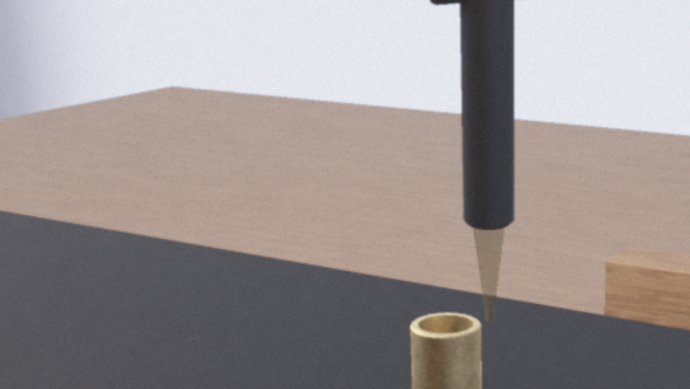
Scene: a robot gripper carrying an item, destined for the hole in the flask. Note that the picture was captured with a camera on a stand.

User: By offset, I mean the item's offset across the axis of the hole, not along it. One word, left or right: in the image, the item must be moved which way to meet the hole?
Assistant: left

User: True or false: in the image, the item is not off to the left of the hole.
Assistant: True

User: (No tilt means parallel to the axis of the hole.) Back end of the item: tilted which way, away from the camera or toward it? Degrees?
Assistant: Toward the camera, 6°

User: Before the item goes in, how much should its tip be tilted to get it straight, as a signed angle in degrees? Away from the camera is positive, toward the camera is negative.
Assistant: -6°

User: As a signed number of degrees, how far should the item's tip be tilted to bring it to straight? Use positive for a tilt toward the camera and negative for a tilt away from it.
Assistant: +6°
